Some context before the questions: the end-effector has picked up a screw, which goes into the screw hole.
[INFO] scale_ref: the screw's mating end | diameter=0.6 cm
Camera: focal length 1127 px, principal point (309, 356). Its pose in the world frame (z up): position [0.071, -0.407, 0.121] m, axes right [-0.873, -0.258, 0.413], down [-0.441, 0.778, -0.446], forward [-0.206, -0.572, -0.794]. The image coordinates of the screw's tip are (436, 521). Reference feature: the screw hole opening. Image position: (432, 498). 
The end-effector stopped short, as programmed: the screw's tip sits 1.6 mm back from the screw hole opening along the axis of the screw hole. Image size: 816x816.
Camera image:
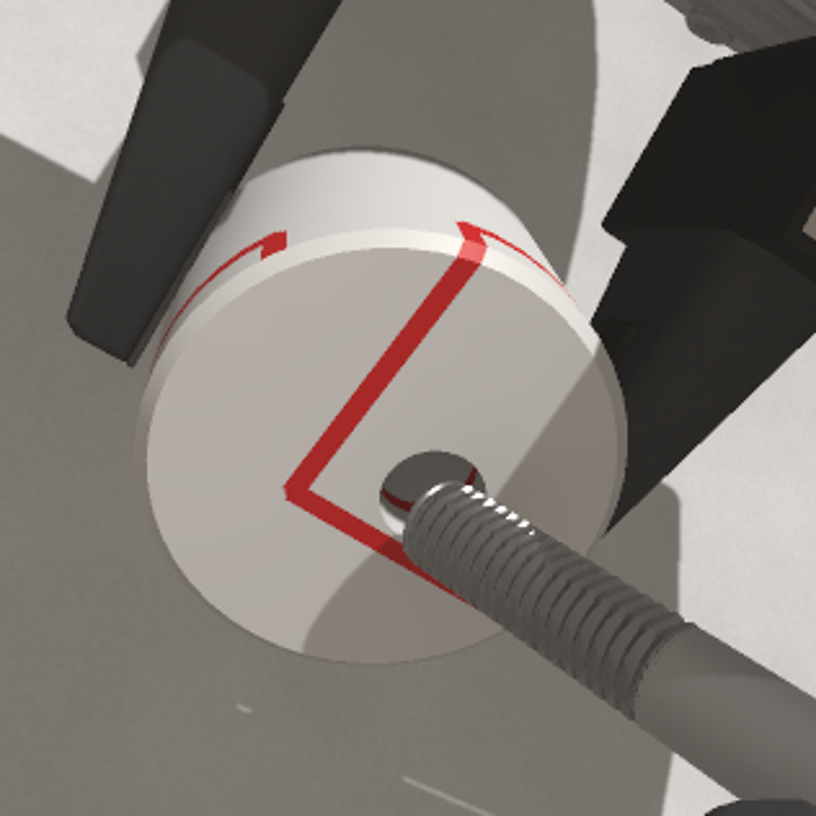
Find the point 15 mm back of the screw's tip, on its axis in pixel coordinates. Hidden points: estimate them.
(628, 649)
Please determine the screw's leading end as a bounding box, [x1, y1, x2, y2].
[400, 479, 471, 563]
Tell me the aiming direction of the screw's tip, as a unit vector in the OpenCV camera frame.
[-0.58, -0.33, 0.75]
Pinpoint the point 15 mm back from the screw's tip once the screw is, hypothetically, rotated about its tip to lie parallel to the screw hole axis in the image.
(473, 682)
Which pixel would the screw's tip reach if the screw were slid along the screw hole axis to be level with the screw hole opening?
(433, 508)
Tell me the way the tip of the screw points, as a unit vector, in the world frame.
[0.50, -0.54, -0.68]
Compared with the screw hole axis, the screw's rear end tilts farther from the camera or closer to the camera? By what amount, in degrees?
10 deg farther
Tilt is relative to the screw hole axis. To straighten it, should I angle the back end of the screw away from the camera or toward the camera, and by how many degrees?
Toward the camera, 10 degrees
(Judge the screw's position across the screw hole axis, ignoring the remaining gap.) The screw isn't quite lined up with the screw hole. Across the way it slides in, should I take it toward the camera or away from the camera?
toward
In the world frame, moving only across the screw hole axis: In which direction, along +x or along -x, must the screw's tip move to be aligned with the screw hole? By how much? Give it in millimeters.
0.4 mm +x
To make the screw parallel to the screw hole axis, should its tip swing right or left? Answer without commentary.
right
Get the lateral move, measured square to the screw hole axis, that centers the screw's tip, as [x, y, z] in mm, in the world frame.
[0.4, -0.3, 0.5]
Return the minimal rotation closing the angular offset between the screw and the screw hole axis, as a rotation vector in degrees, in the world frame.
[-16, 17, -25]
